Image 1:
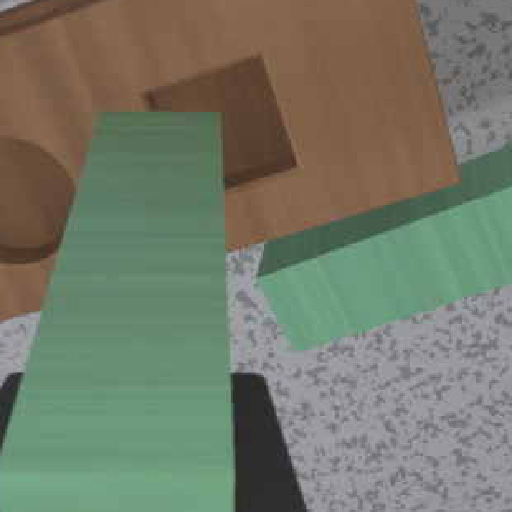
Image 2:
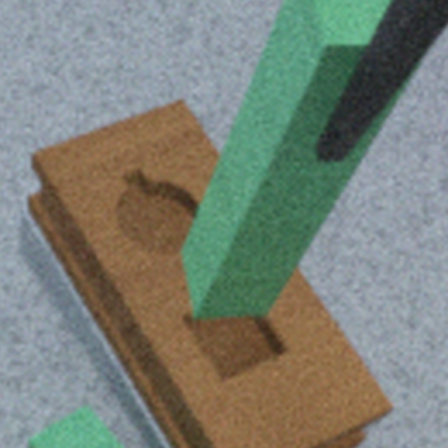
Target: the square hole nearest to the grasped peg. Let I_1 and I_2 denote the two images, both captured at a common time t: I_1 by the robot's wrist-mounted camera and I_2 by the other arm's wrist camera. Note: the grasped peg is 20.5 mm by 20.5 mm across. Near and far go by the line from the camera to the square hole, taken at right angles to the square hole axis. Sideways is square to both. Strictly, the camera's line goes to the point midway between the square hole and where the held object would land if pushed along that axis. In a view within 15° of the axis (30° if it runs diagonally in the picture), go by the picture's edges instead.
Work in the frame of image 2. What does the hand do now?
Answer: Swing the grasped peg's back end 2° left, pivoting on its leading end. Turn it 20° counterclockwise, as seen from its back end. Shift the grasped peg 8.5 mm right and 7.0 mm to the near side. Then push it straight in.
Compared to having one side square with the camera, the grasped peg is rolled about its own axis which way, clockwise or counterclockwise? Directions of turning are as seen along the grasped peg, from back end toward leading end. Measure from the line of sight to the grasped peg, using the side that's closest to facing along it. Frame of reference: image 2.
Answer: Counterclockwise
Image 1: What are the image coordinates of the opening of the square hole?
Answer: (222, 132)
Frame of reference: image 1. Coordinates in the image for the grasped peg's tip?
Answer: (160, 169)
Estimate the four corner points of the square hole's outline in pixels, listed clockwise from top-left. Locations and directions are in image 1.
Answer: (145, 96), (261, 56), (298, 168), (187, 203)
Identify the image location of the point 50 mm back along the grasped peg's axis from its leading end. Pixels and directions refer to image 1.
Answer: (146, 300)
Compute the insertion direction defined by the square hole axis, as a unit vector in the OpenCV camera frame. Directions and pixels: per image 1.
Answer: [0.05, -0.49, 0.87]
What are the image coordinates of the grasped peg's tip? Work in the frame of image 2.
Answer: (224, 283)
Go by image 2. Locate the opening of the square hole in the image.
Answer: (235, 333)
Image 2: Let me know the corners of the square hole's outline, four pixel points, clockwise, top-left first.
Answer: (183, 317), (247, 289), (288, 350), (223, 380)
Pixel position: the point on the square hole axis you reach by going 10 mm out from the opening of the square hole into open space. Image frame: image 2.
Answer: (244, 315)
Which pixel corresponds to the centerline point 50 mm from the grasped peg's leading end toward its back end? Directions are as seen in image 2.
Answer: (279, 172)
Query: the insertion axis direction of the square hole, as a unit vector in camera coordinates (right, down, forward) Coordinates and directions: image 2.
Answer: [-0.12, 0.39, 0.91]
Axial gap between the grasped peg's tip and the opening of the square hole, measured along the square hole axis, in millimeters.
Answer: 9.8 mm
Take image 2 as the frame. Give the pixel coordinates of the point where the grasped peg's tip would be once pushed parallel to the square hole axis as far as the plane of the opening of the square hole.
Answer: (216, 302)
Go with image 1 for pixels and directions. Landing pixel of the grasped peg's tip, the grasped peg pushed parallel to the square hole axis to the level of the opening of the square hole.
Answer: (165, 149)
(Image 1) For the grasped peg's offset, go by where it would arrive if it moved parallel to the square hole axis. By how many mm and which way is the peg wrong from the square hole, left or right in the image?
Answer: 9.8 mm left
